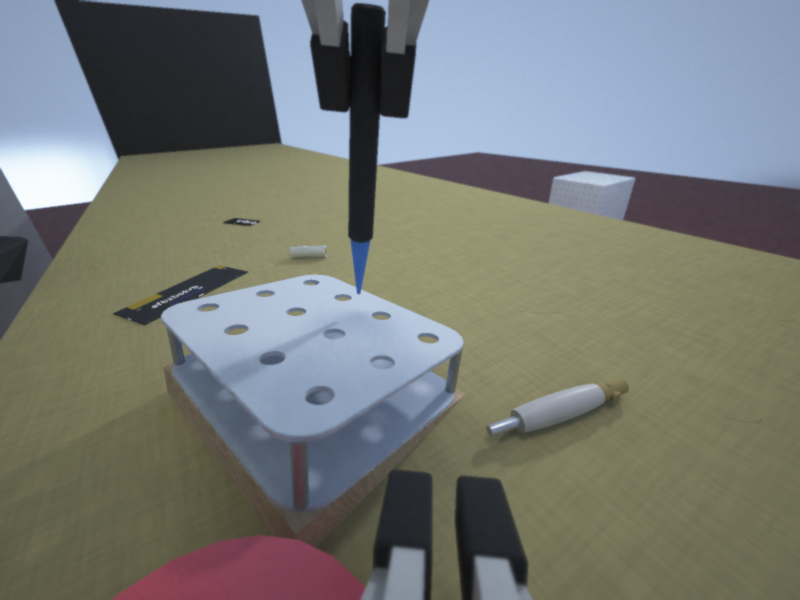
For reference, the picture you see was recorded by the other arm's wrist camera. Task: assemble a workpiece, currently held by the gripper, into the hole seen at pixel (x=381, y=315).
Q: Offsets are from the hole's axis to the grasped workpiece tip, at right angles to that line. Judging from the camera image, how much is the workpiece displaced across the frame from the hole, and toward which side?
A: 12 mm toward the left
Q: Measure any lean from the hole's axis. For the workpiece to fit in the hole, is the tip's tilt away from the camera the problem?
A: Yes
